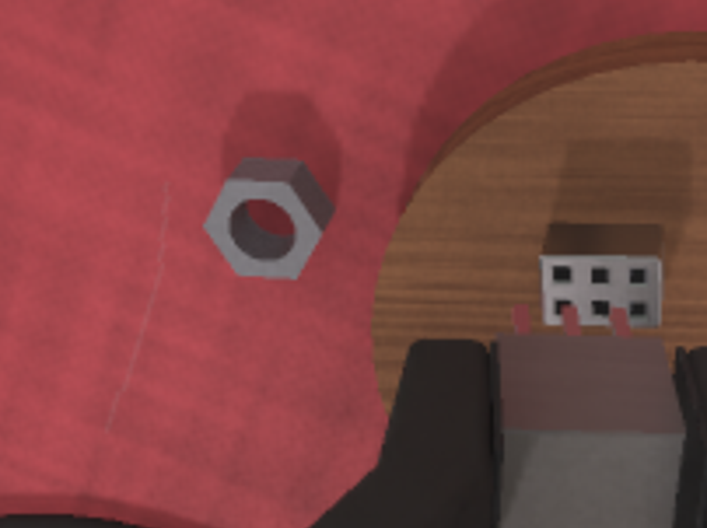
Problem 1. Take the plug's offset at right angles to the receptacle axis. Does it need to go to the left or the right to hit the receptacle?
right
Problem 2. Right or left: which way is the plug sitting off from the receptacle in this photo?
left
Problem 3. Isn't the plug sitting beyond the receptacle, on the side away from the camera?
No
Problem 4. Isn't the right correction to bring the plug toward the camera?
No
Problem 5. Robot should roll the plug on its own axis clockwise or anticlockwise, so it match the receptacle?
anticlockwise
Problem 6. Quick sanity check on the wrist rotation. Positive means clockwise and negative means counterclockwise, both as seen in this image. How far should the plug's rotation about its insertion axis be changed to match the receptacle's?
-6°
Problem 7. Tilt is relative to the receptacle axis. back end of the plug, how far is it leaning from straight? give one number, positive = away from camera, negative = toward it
-3°
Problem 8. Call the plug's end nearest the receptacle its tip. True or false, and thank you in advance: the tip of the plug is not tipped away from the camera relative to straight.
False
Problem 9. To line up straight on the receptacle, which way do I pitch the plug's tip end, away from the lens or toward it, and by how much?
Toward the lens, 3°
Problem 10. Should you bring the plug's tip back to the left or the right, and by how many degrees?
The right, 10°
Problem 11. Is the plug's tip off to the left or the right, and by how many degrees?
The left, 10°
